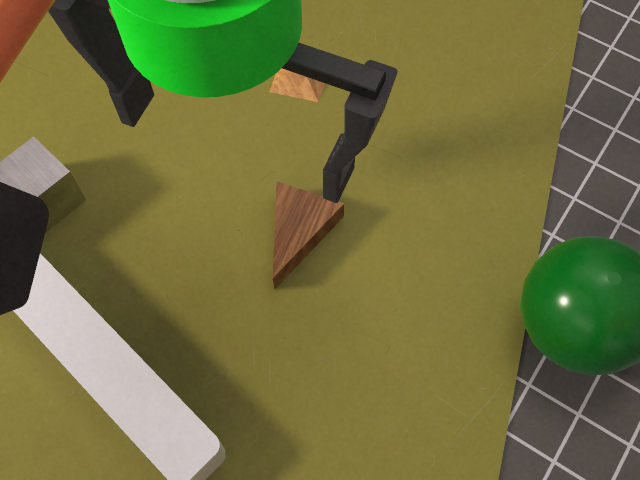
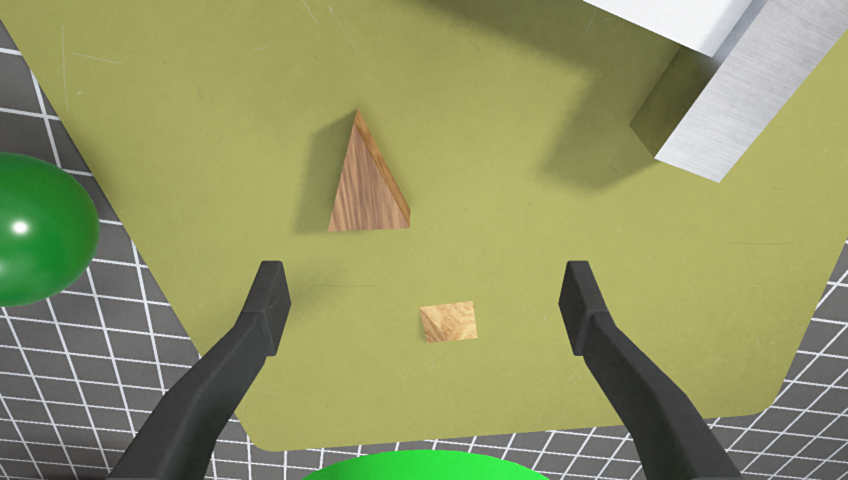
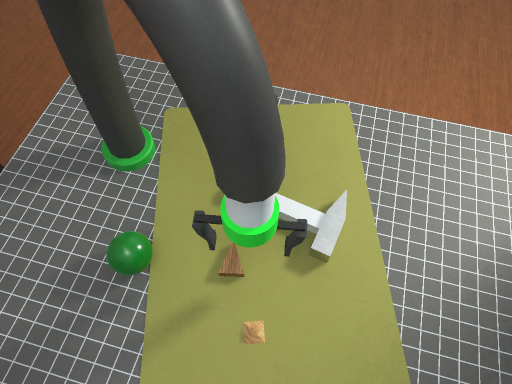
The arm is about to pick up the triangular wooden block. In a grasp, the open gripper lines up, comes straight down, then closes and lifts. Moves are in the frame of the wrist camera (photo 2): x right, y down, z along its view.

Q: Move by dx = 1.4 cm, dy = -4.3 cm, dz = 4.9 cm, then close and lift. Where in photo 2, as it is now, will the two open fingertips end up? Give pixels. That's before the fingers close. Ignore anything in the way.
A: (350, 176) and (564, 176)

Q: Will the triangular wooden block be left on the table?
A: Yes.
